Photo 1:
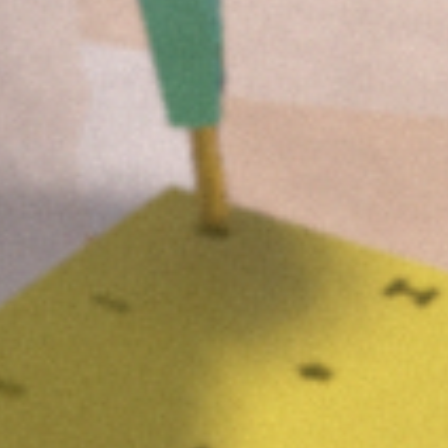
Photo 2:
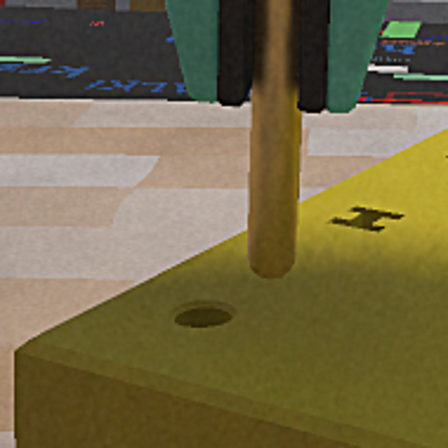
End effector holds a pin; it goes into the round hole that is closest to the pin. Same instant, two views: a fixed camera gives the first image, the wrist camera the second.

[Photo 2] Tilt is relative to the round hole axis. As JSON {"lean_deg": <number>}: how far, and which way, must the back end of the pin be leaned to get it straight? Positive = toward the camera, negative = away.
{"lean_deg": -12.9}
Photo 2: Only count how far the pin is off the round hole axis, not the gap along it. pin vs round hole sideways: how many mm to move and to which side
6 mm, left
